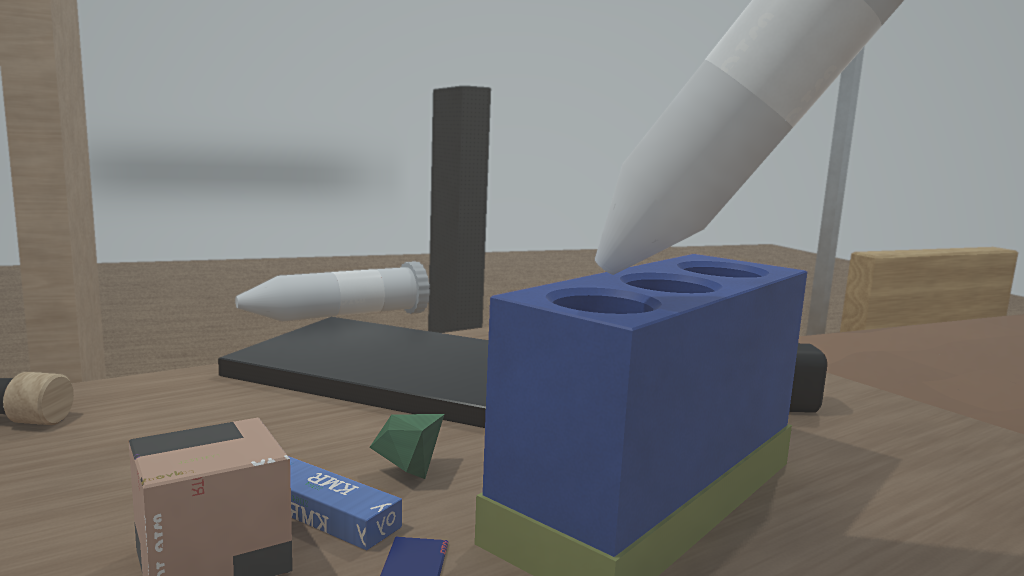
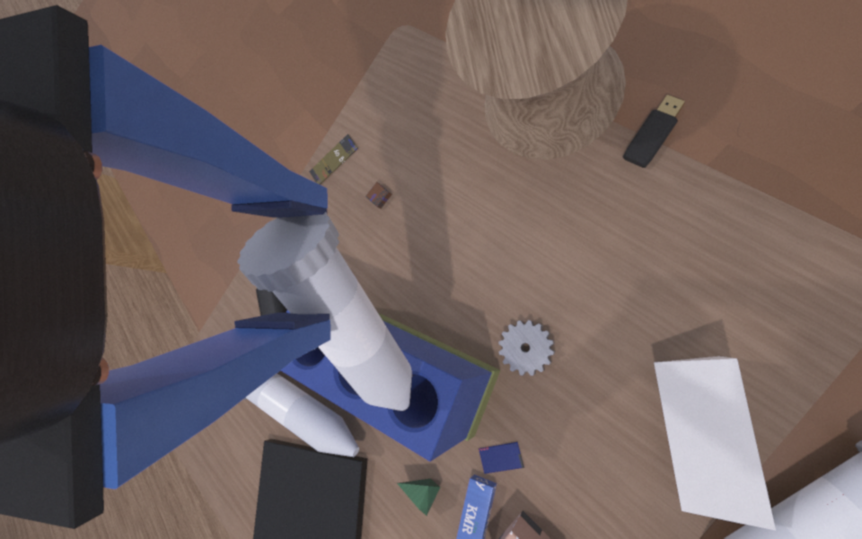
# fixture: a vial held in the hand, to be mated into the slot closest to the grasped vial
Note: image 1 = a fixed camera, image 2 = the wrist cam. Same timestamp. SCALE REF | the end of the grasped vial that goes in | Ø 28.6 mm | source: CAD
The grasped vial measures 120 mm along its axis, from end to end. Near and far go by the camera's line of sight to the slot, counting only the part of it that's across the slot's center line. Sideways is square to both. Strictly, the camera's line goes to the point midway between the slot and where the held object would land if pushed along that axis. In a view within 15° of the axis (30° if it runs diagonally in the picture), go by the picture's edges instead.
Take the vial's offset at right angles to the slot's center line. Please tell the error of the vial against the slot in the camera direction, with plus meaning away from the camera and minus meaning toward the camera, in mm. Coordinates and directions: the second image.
+1.3 mm

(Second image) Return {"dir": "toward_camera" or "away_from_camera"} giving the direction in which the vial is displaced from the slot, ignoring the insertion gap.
{"dir": "away_from_camera"}

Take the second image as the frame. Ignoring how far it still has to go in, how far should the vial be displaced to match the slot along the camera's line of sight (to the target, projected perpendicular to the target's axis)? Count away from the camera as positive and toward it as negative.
-1.3 mm

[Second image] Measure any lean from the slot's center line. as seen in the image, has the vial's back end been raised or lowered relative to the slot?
it's been raised.

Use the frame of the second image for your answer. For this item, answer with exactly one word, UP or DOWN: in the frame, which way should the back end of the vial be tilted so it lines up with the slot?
DOWN

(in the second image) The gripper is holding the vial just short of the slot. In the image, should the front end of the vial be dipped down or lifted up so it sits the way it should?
up
